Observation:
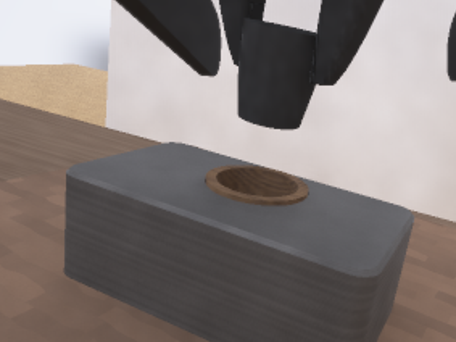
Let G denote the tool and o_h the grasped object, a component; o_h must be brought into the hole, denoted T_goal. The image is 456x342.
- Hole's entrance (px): (257, 181)
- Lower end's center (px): (268, 119)
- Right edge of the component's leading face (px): (299, 125)
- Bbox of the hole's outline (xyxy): [216, 168, 298, 196]
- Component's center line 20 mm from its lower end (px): (277, 74)
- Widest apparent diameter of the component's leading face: 63 px
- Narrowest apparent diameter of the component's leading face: 15 px
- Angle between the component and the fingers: 5 degrees
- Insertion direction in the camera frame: [-0.15, 0.94, 0.29]
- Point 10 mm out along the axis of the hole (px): (261, 158)
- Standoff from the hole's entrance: 22 mm
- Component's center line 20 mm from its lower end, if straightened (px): (275, 73)
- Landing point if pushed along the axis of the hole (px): (262, 167)
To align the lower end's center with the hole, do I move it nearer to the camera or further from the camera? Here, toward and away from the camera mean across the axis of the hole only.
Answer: Nearer
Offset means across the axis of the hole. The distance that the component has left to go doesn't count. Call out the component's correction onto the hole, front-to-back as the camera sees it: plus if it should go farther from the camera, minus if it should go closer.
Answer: -20 mm
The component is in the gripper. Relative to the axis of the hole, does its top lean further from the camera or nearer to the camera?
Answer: Nearer
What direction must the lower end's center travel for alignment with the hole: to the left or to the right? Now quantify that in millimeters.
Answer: Left, 1 mm
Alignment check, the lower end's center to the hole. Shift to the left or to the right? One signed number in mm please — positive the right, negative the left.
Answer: -1
